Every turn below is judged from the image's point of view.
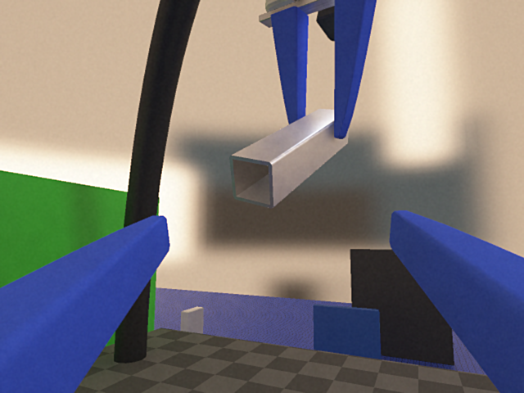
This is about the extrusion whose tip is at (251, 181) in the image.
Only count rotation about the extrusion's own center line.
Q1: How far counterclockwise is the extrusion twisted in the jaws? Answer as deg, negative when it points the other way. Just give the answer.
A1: -12
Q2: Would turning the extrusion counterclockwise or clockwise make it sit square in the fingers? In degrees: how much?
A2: Counterclockwise, 12°
